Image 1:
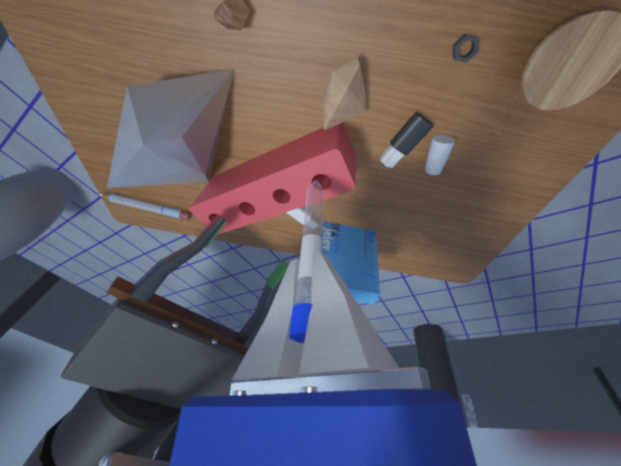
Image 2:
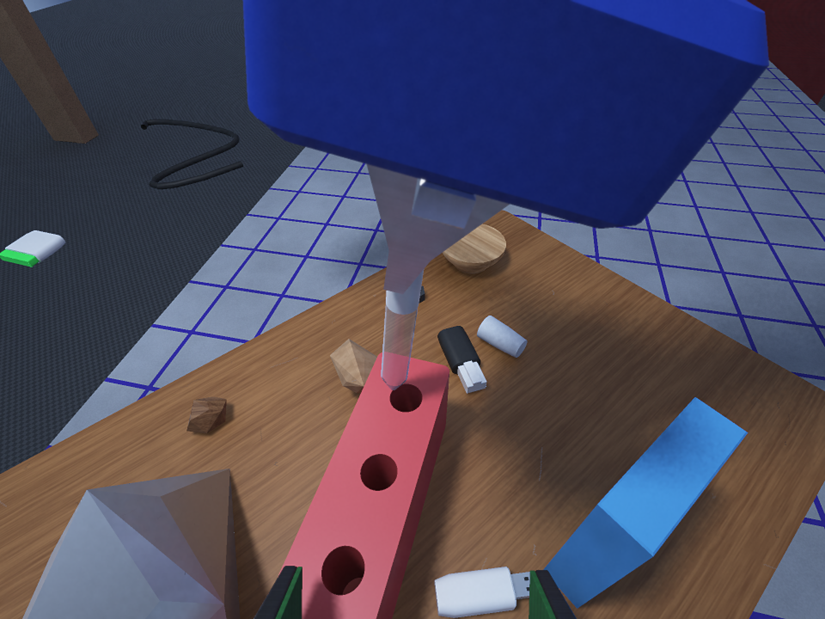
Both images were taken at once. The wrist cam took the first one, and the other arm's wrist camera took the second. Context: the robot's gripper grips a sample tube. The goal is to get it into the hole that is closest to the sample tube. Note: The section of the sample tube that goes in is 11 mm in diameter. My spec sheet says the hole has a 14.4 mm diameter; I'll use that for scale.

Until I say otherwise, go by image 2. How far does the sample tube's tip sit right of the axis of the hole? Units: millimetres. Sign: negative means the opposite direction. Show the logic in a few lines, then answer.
Tip at [393, 387], hole at [406, 397]
Gap along the axis ≈ 6.5 mm
Pushed straight in, it lands at [393, 395]
Its miss has a component of 12.0 px left
Scale that way ≈ 2.29 px/mm
Offset = 12.0 / 2.29 = 5.2 mm
Answer: -5.2
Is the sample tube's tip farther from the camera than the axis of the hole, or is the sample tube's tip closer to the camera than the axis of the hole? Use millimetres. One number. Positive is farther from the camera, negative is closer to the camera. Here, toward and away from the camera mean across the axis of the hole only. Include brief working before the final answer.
Image 2: tip at [393, 387], hole at [406, 397]
Image 1: tip at [316, 181], hole at [321, 182]
Let g be the gap along the axis, d the offset away from image 2's camera, and s the offset to the right in image 2
s ≈ -5.2 mm
In image 2 it looks 4.5 mm out along the axis: 0.53 g + 0.85 d + 0.02 s = 4.5
In image 1 it looks 0.2 mm out along the axis: 0.55 g - 0.69 d + 0.47 s = 0.2
Solving: g = 6.5 mm, d = 1.4 mm
Answer: +1.4
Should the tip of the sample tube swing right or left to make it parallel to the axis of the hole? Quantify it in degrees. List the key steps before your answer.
Tip at [393, 387]
50 mm back along its center line: [401, 307]
If it were straight, that would be at [385, 306]
The difference has a component of 16.4 px right
At about 2.94 px/mm, that's 16.4 / 2.94 = 5.6 mm
Its back end leans asin(5.6 / 50) = 6° that way, so its tip points left
Answer: right, 6 deg
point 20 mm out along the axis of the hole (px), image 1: [318, 199]
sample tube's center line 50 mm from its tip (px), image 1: [312, 237]
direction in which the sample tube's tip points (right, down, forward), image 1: [0.06, -0.76, 0.65]
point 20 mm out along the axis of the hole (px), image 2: [404, 370]
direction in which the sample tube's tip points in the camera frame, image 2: [-0.10, 0.68, 0.73]
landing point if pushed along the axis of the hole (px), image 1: [317, 176]
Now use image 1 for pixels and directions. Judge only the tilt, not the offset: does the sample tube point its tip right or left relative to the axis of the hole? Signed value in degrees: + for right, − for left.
-5
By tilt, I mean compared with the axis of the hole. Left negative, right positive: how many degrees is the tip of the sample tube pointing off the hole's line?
-5°
